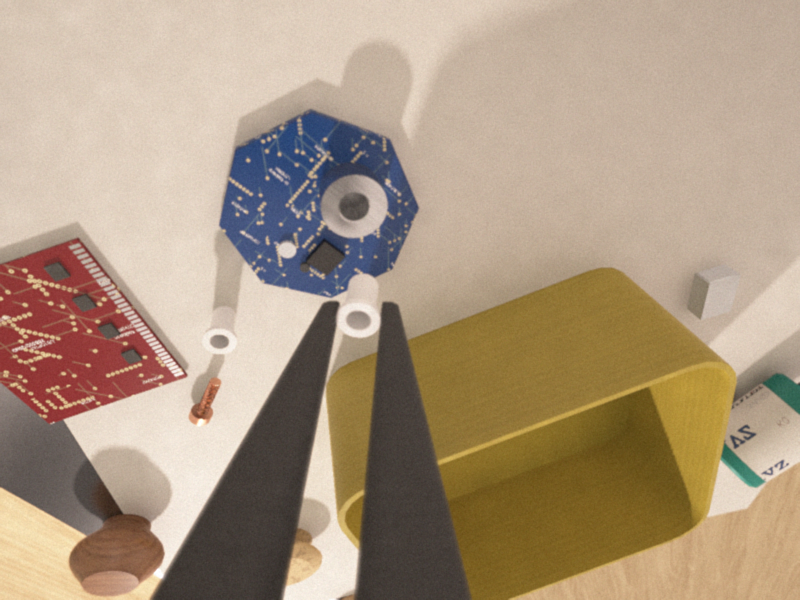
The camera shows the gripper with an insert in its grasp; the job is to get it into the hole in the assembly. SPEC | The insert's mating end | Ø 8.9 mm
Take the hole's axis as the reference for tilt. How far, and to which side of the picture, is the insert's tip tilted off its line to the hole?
13° to the right
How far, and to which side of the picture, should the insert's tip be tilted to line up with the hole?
13° to the left
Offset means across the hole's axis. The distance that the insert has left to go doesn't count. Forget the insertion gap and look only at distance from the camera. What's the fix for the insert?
Move it toward the camera.
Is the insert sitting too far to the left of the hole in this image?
Yes
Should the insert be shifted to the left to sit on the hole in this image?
No
